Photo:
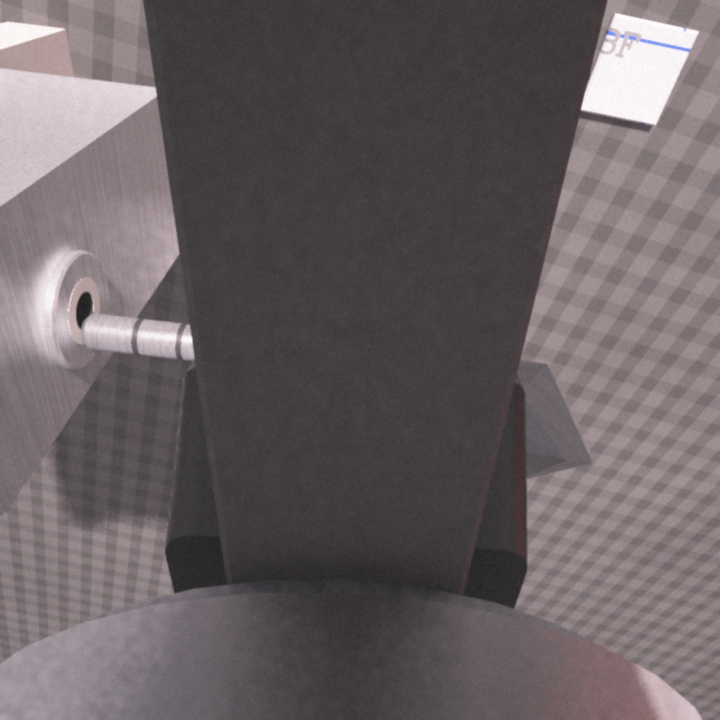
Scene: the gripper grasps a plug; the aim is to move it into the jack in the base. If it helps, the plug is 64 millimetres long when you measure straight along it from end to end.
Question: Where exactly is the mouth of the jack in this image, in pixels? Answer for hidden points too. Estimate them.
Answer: [84, 311]
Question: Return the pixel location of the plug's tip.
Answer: [86, 330]
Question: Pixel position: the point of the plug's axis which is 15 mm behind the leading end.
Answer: [172, 340]
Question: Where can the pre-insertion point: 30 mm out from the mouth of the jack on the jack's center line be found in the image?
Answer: [257, 330]
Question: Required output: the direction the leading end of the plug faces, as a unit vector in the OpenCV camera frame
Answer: [-0.99, -0.11, -0.02]
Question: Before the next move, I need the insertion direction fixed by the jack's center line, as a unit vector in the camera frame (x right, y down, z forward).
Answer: [-0.99, -0.11, -0.02]
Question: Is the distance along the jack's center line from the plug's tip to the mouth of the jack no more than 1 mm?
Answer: Yes
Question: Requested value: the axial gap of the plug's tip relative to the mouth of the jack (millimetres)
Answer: 0 mm
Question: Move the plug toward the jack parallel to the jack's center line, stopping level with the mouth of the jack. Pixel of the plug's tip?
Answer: [86, 330]
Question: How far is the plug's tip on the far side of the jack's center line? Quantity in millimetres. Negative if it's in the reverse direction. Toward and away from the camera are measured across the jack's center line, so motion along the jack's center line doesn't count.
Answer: 1
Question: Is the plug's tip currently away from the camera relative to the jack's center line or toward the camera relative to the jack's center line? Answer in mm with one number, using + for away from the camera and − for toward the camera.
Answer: 1
